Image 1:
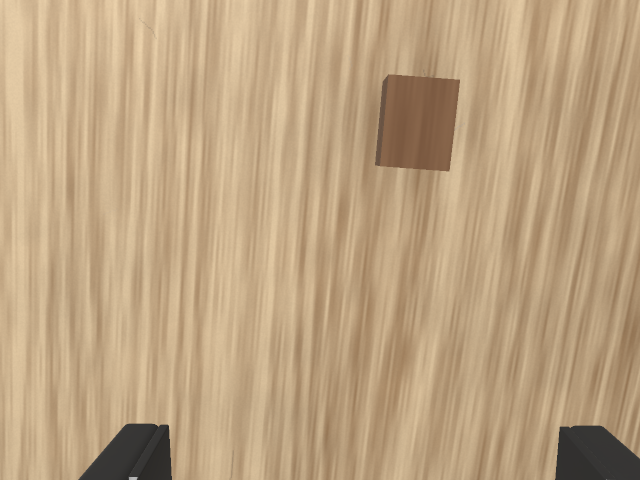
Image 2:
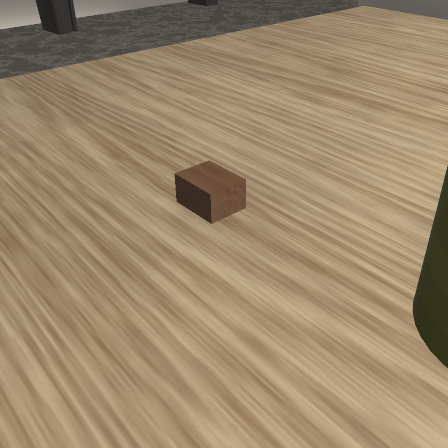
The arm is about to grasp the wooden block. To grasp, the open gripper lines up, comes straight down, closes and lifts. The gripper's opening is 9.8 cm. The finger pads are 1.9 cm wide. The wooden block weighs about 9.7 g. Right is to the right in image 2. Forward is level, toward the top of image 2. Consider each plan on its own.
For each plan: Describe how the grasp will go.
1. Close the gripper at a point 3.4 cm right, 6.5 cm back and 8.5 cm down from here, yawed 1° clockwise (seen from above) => It's held firmly, and lifts cleanly.
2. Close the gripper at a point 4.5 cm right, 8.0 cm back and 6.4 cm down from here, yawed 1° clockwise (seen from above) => The fingers miss it, and close on air.
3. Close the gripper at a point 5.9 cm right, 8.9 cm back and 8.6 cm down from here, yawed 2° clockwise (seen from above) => It's held firmly, and lifts cleanly.
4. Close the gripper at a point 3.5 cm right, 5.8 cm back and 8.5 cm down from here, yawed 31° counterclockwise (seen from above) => It slips out as the fingers close.
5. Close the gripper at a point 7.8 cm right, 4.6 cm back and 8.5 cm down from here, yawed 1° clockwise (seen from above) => A finger hits the wooden block on the way in.
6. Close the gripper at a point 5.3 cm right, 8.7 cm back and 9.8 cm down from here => A finger hits the table on the way in.
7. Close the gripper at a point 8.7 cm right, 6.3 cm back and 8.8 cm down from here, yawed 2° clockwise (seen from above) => A finger hits the wooden block on the way in.
